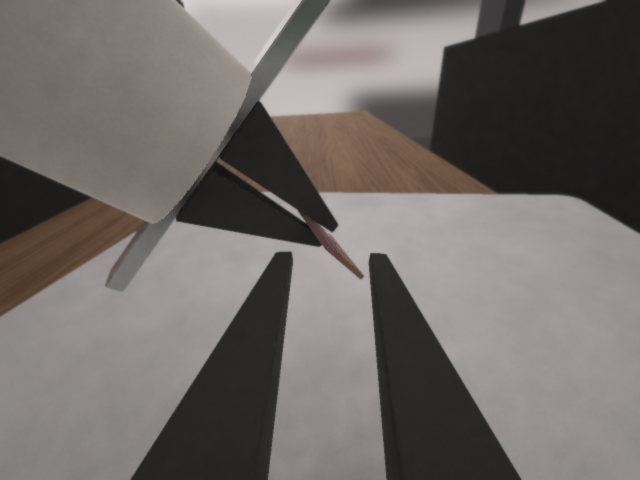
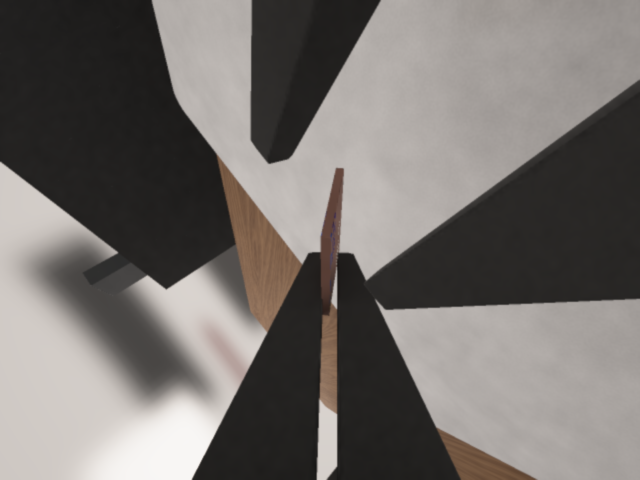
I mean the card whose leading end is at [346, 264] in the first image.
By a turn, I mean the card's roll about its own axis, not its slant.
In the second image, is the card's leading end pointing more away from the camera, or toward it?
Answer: Toward
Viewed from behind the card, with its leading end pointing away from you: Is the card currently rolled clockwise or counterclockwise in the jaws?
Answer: Counterclockwise
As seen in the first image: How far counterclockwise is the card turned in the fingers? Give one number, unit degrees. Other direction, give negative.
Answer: -7
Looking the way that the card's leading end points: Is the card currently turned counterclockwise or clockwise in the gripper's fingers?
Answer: Counterclockwise
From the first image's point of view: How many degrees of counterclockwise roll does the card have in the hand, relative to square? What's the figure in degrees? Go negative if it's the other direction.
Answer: -7
